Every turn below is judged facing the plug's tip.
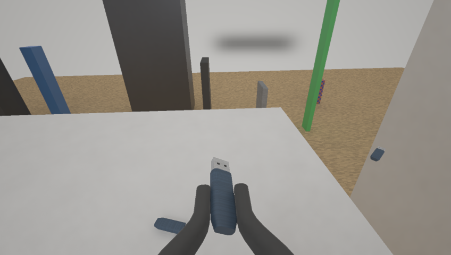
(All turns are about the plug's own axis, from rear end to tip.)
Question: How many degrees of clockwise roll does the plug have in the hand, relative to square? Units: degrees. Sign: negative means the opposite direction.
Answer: -27
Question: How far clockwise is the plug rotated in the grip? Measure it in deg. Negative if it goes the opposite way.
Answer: -27
